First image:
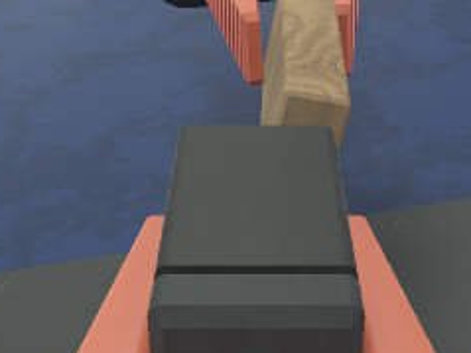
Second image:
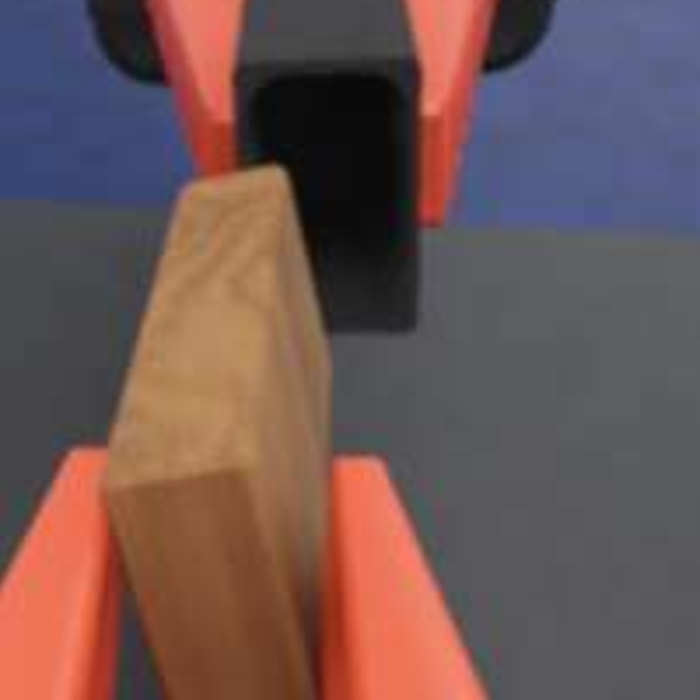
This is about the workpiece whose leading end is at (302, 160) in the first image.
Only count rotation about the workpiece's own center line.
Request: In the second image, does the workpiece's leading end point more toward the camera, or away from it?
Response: Away

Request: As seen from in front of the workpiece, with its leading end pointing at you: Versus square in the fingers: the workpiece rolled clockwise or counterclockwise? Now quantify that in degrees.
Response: Clockwise, 15°

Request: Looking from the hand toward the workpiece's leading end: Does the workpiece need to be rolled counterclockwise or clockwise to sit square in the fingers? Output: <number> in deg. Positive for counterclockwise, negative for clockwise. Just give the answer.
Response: -15

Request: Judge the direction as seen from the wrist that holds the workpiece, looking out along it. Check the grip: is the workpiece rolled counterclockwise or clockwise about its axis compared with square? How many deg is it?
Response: Counterclockwise, 15°

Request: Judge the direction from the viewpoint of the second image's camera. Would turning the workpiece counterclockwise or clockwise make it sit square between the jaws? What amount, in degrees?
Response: Clockwise, 15°

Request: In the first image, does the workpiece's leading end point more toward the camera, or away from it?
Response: Toward
